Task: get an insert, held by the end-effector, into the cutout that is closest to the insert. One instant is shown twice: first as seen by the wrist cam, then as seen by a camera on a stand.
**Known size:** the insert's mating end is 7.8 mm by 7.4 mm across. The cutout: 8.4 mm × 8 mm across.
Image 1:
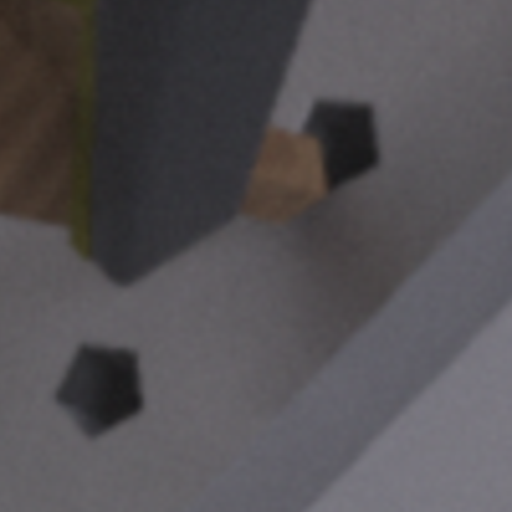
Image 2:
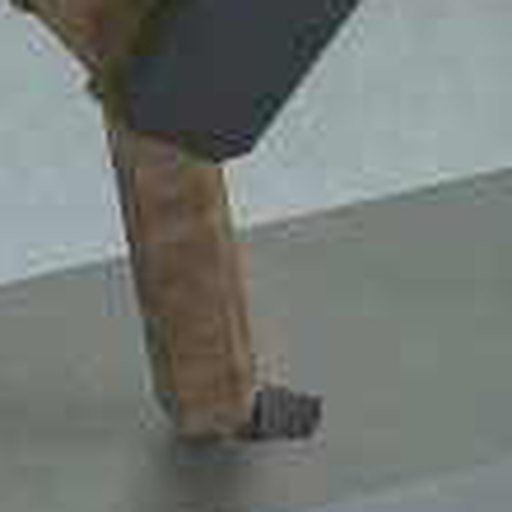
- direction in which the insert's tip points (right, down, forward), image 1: [0.54, -0.07, 0.84]

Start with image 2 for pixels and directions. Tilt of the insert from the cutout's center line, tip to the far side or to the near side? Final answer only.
far side

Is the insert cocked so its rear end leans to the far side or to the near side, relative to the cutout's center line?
near side

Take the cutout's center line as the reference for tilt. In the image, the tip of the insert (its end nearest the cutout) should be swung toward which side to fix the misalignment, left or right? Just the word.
left
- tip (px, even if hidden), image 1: (289, 177)
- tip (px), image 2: (212, 408)
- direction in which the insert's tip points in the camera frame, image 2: [0.13, 0.80, 0.58]
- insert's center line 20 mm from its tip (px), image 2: (172, 191)
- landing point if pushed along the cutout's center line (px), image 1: (295, 182)

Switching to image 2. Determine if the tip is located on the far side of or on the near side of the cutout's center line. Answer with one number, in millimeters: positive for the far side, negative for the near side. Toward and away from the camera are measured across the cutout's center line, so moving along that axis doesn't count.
-2.0

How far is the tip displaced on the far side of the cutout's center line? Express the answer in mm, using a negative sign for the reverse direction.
-2.0
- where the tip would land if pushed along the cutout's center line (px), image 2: (211, 427)
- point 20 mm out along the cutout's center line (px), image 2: (272, 180)
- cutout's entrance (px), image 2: (269, 413)
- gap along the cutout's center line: 1.6 mm

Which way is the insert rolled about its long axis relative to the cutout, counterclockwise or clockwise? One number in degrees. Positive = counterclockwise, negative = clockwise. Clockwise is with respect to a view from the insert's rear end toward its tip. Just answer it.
-1
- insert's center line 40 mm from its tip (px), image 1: (43, 109)
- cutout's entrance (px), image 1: (334, 143)

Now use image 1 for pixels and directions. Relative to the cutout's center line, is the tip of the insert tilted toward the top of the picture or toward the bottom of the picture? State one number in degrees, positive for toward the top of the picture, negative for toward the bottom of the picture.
8

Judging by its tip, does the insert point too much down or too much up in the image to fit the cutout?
up
